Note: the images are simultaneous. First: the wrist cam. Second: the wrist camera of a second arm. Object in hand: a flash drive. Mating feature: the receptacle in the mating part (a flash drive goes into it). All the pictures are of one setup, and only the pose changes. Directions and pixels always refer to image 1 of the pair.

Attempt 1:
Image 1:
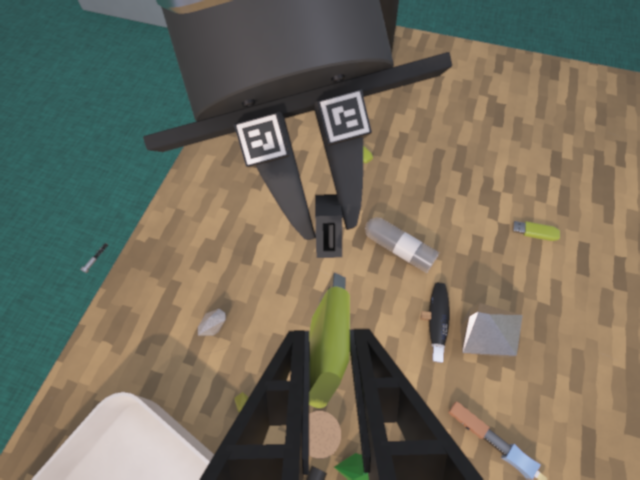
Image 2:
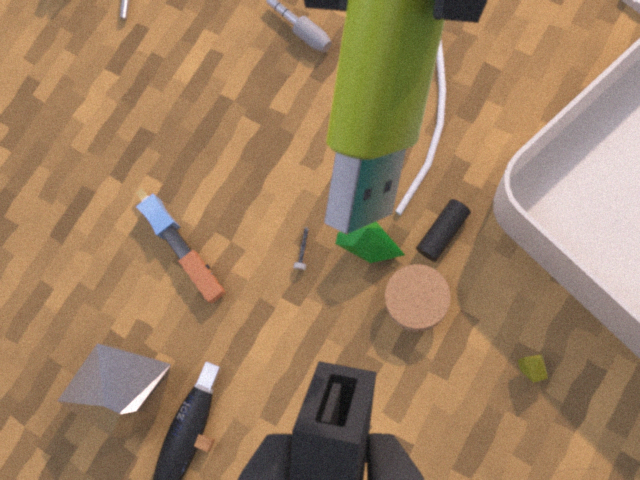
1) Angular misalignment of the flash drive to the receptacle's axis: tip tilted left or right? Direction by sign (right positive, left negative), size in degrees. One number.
5

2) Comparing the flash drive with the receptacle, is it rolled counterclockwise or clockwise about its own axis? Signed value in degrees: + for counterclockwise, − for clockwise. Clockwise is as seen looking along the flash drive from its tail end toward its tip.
-27

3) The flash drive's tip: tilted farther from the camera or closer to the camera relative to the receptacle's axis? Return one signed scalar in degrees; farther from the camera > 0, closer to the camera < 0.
0

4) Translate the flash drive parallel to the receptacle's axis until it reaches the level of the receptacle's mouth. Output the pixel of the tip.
(329, 250)

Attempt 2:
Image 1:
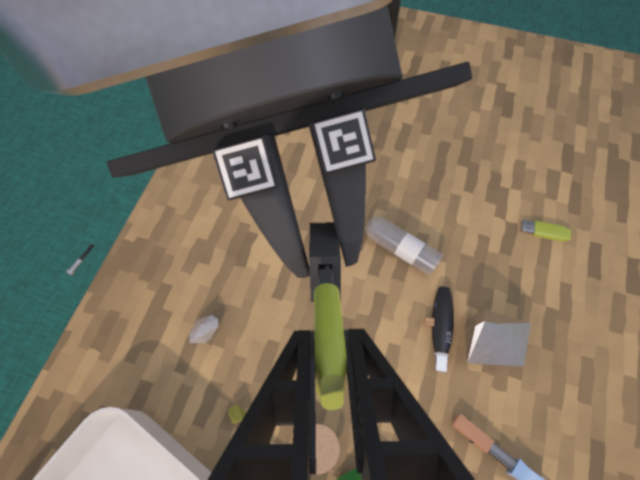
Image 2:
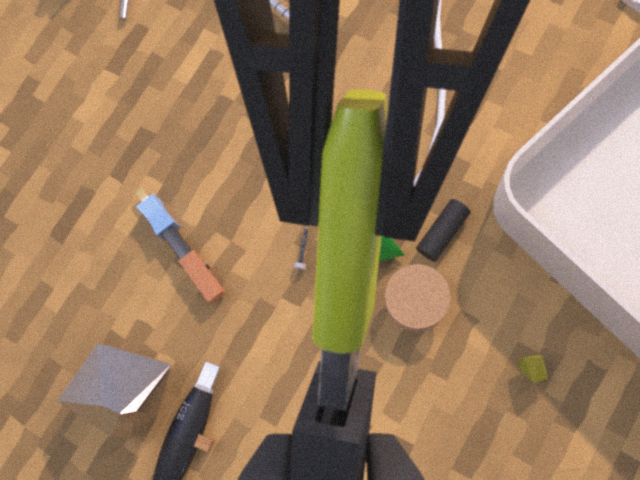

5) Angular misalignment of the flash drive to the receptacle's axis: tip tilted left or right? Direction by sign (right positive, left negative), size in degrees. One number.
0

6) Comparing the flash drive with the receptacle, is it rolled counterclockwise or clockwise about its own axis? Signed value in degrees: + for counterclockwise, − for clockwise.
0

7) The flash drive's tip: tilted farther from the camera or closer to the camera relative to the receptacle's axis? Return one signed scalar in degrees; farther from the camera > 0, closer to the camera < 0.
0

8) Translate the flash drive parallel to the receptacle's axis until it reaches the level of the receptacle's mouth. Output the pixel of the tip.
(325, 280)

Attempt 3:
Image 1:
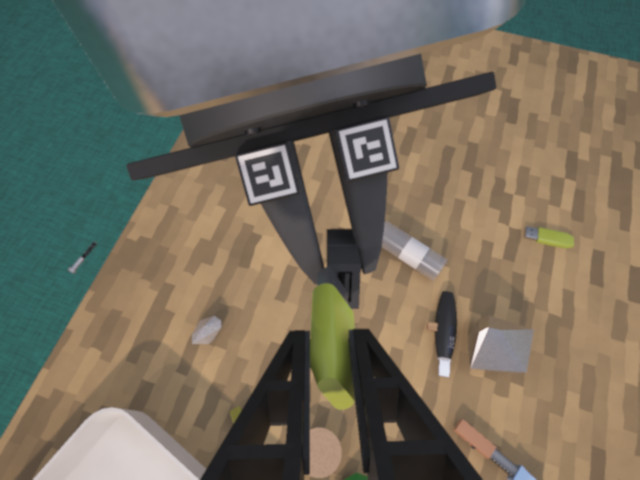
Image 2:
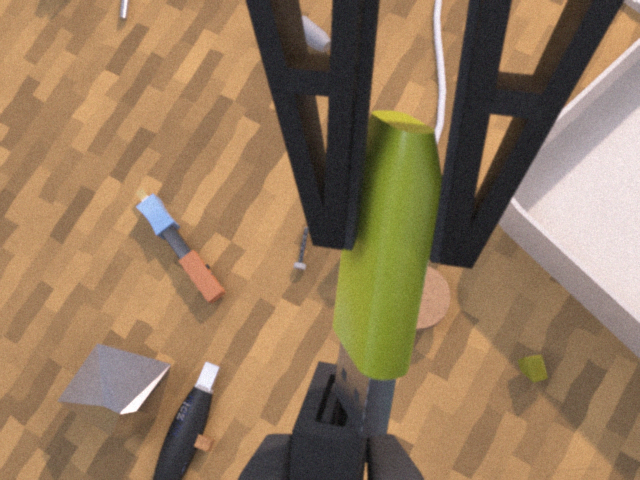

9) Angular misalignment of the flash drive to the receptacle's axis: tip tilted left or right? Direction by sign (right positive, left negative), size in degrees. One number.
2

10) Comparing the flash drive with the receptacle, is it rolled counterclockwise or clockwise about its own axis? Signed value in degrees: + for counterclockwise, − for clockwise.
32

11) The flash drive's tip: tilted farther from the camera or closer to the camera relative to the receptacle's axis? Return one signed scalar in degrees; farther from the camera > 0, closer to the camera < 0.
-2

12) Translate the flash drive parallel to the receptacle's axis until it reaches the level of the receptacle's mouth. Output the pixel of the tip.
(332, 279)

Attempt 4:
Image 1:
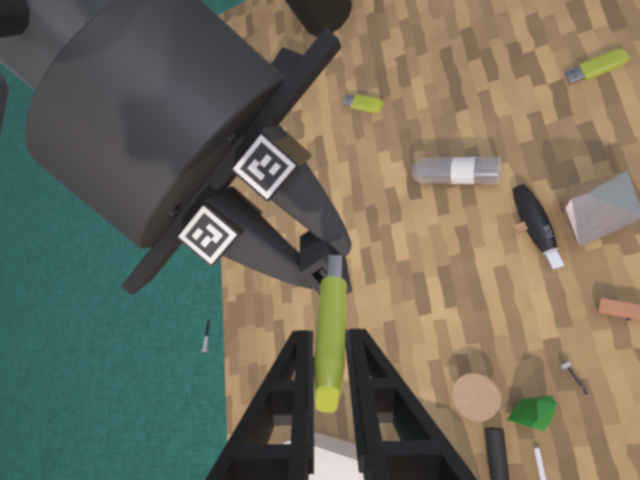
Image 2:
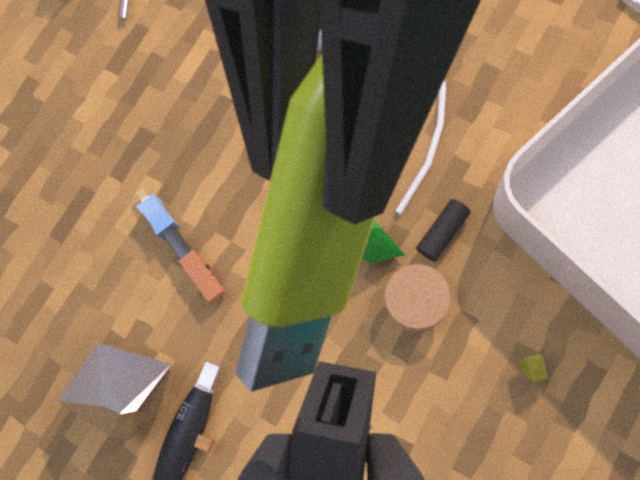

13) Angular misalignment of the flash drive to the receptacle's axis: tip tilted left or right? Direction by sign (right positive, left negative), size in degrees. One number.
7

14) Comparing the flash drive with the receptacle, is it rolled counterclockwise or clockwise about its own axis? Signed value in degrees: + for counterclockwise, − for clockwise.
-38

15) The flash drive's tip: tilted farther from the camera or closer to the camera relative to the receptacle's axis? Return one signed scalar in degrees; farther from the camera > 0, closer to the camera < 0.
-9

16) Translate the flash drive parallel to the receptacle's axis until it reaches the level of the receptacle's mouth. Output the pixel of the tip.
(332, 254)
